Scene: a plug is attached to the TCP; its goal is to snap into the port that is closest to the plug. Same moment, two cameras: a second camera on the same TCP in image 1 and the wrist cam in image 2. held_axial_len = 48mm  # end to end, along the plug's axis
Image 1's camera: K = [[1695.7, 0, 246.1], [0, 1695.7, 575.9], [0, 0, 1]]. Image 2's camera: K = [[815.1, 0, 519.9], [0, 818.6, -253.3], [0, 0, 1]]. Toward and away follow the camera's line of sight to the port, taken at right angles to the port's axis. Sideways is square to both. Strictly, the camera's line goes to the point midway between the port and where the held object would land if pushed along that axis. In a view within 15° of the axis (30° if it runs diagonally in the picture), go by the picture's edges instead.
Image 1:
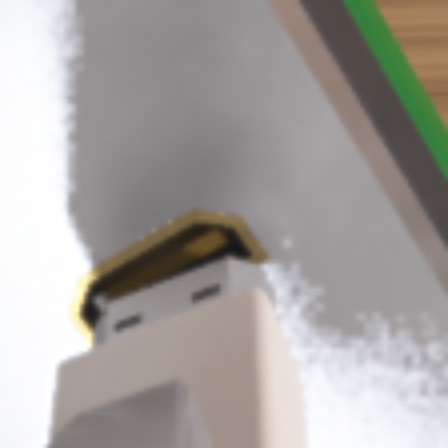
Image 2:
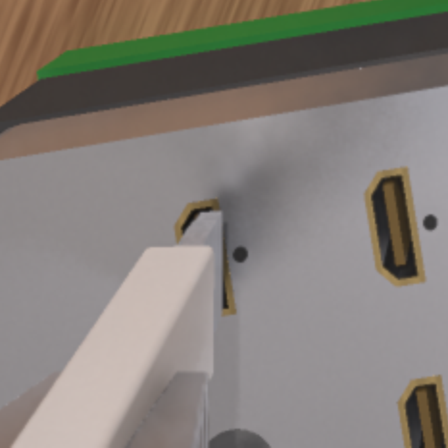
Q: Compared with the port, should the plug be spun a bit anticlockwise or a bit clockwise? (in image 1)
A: anticlockwise
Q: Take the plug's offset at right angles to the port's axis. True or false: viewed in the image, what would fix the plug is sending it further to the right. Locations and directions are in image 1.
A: False
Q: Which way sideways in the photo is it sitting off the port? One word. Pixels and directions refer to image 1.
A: right
